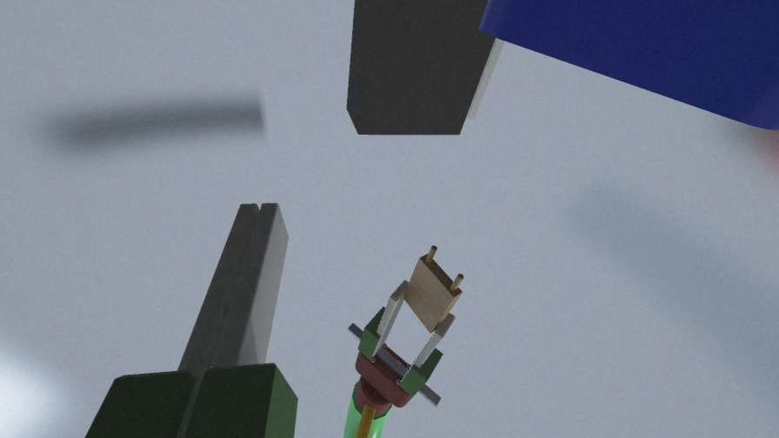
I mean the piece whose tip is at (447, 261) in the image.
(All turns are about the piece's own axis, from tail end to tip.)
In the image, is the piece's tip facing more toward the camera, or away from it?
toward
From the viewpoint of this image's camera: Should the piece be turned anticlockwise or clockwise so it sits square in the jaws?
anticlockwise
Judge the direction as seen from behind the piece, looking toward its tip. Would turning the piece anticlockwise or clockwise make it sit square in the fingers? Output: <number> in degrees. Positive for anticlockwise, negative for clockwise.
-18
